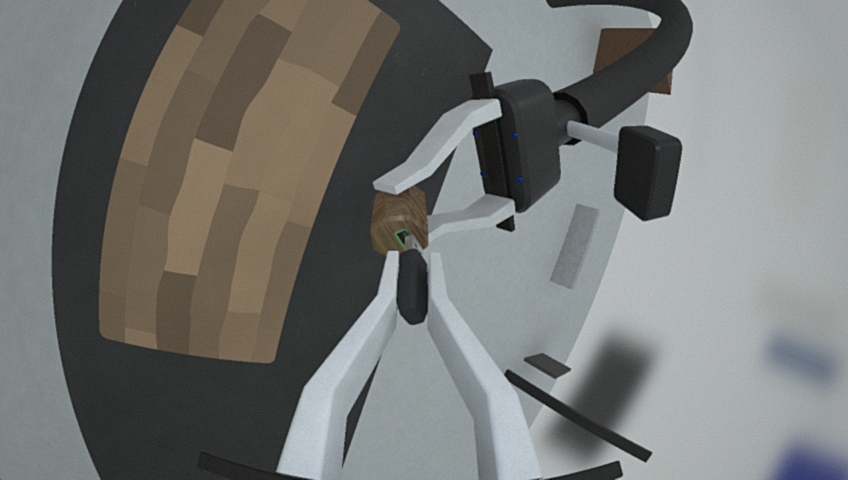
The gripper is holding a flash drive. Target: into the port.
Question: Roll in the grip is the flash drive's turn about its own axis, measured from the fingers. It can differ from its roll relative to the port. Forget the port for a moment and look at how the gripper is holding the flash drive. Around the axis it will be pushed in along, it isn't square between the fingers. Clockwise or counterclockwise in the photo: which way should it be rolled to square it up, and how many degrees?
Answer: clockwise, 28.4 degrees
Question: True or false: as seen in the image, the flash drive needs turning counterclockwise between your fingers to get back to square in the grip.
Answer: False
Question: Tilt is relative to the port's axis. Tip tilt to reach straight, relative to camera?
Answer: 1.7° toward the camera.
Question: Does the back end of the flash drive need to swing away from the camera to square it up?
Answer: Yes
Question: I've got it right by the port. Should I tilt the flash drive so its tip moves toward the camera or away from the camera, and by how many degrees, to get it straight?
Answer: Tip toward the camera, 1.7°
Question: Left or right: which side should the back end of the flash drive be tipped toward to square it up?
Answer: Right
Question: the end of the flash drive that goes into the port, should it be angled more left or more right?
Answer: left
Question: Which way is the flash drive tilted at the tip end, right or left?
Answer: Right
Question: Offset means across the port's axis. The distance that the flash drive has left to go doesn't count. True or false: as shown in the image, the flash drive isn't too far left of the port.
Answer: True
